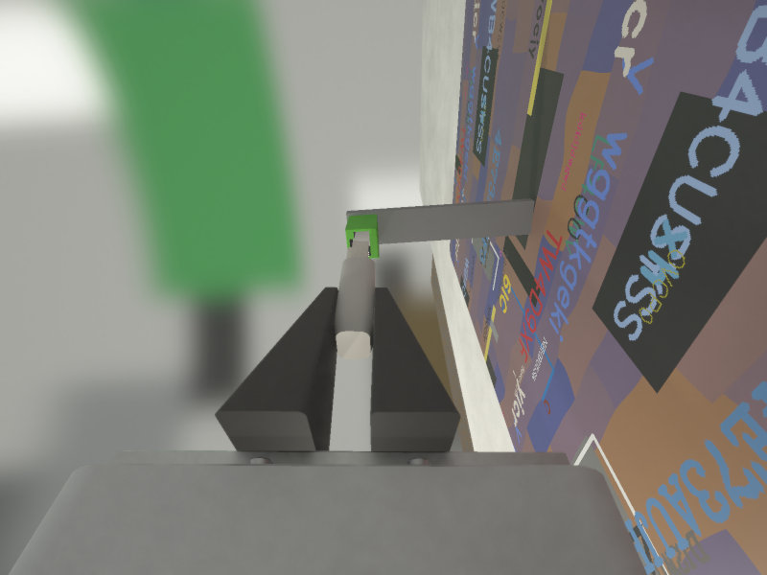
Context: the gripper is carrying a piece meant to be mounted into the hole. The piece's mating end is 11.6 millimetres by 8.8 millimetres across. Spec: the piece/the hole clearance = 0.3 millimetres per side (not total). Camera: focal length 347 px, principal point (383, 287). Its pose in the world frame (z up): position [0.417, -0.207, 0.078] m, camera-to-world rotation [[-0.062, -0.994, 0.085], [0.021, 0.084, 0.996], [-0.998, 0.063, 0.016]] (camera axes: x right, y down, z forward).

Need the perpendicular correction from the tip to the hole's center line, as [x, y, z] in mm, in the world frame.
[-0.6, 0.4, 0.0]
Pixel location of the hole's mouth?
(362, 244)
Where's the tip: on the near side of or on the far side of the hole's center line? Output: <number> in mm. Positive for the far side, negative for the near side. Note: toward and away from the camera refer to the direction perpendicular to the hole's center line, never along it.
-1
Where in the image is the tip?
(361, 251)
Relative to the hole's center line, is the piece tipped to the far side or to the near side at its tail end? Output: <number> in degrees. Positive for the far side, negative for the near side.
+16
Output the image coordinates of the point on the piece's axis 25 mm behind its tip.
(357, 290)
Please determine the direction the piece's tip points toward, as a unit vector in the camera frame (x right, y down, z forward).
[0.00, -0.67, 0.75]
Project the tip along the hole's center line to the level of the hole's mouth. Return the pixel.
(362, 242)
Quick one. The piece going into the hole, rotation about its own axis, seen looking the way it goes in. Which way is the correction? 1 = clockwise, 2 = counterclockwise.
2
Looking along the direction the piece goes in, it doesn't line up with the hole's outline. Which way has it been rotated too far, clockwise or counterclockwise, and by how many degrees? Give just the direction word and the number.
clockwise 4
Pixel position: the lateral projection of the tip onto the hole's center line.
(361, 253)
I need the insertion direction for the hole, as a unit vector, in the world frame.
[0.51, 0.86, 0.00]
